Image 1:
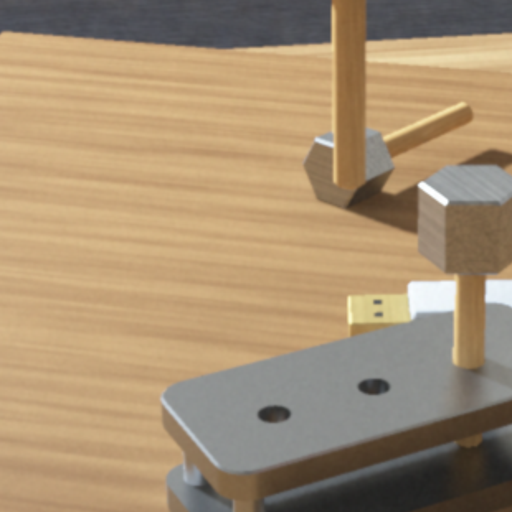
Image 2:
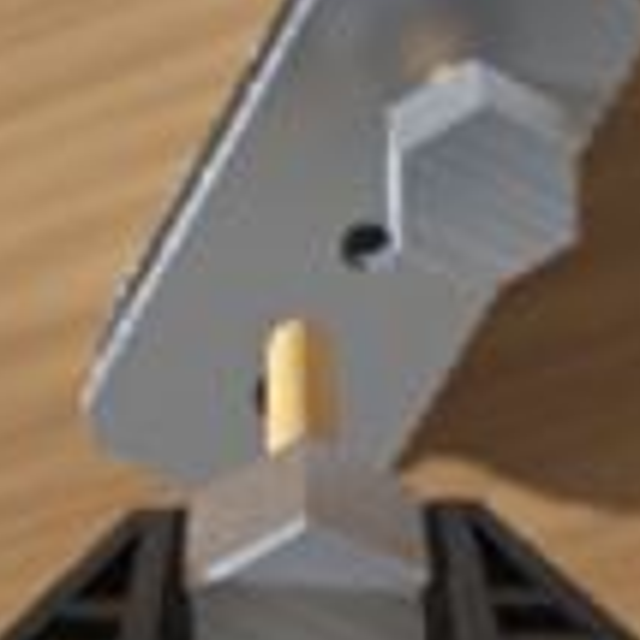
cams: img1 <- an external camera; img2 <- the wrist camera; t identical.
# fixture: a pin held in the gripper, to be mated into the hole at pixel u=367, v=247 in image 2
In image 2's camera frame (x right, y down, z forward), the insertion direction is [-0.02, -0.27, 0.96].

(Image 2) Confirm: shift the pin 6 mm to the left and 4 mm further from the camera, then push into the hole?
Not yet. That move goes the wrong way. Shift the pin 6 mm to the right and 4 mm further from the camera. Then push it straight in.
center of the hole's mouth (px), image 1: (374, 386)
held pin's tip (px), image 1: (349, 184)
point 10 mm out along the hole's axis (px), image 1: (373, 333)
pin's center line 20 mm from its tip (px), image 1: (349, 67)
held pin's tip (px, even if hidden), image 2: (301, 346)
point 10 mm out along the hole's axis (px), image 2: (370, 282)
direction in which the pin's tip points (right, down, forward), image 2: [-0.02, -0.27, 0.96]
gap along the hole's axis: 34 mm
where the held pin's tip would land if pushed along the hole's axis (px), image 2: (300, 216)
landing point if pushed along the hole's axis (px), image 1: (352, 367)
